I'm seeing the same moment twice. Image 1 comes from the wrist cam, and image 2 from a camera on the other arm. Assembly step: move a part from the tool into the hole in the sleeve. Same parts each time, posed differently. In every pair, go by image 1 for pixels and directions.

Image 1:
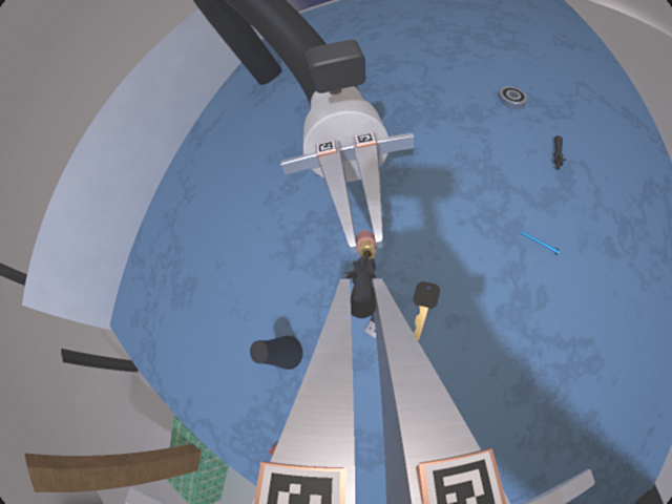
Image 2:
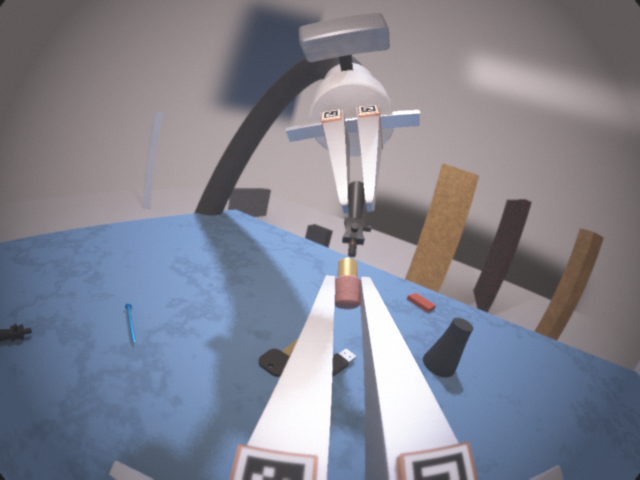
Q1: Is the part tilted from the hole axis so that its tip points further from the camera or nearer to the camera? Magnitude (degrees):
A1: Further, 3°

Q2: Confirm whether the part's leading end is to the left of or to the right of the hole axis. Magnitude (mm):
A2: Left, 2.2 mm
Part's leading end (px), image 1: (364, 258)
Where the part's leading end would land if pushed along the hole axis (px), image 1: (364, 255)

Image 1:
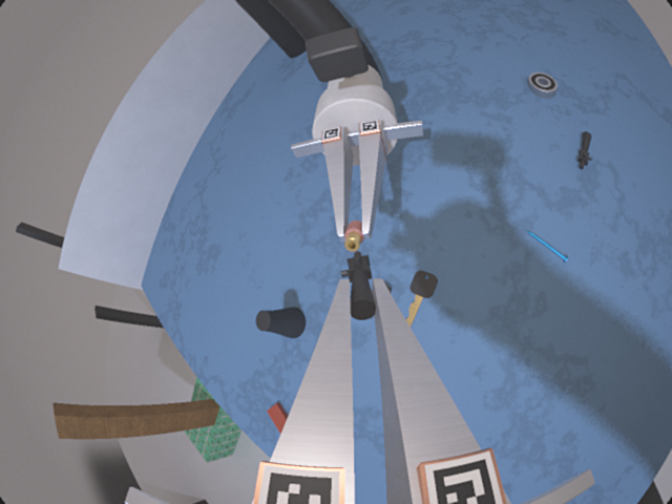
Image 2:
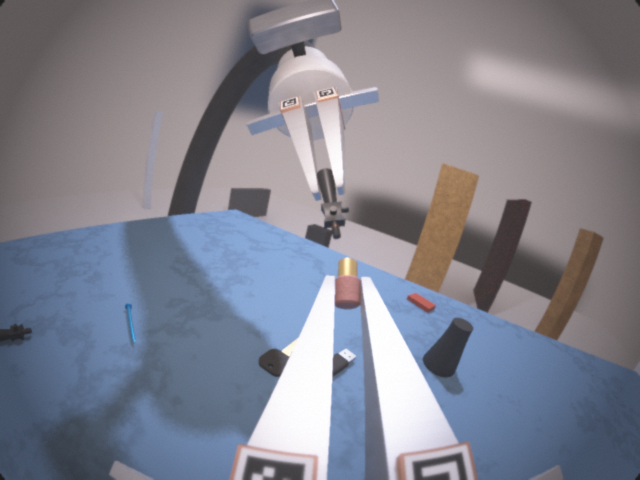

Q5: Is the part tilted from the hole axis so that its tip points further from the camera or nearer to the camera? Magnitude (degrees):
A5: Further, 6°

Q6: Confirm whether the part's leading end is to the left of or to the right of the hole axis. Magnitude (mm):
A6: Right, 4.7 mm
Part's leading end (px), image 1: (357, 254)
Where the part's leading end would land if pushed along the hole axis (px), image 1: (360, 242)
